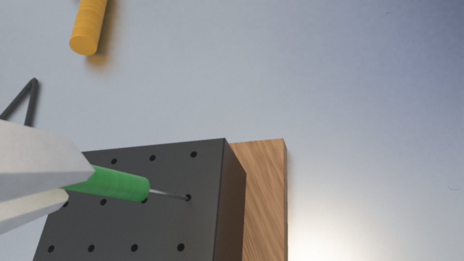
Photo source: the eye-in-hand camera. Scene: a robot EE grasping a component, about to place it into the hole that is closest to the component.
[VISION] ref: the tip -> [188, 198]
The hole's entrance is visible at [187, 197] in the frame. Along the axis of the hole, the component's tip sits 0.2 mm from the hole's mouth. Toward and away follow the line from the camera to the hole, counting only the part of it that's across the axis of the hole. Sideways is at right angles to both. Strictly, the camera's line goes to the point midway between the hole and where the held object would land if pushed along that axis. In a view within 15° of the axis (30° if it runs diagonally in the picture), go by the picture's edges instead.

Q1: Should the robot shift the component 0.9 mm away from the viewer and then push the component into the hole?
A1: Not yet. Swing the component's tail end 19 degrees toward the top of the picture, pivoting on its tip. Then make that move, and slide it straight in.
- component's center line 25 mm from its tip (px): [153, 191]
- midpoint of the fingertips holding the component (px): [67, 172]
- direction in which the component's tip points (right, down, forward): [0.51, 0.27, 0.82]
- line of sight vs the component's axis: 38 degrees
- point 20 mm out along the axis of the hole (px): [170, 180]
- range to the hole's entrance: 18.7 cm
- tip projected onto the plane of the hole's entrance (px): [188, 198]
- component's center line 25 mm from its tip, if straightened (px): [166, 176]
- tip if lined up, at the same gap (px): [187, 197]
